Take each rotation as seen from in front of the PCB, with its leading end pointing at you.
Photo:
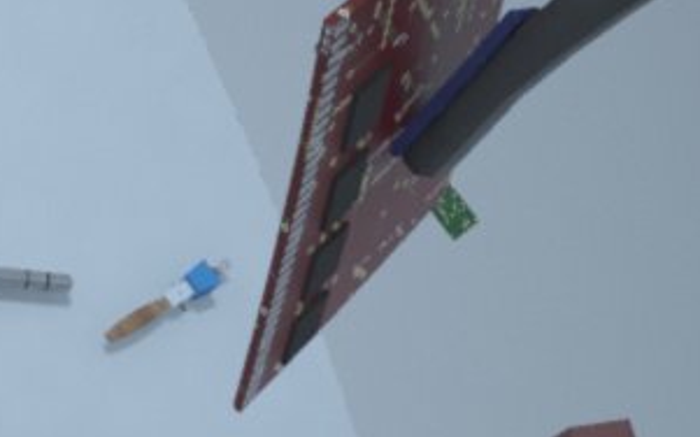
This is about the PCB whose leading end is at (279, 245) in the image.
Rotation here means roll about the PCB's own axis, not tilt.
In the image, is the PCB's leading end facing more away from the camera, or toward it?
Toward

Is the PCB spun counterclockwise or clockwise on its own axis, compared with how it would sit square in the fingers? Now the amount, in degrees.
Counterclockwise, 18°
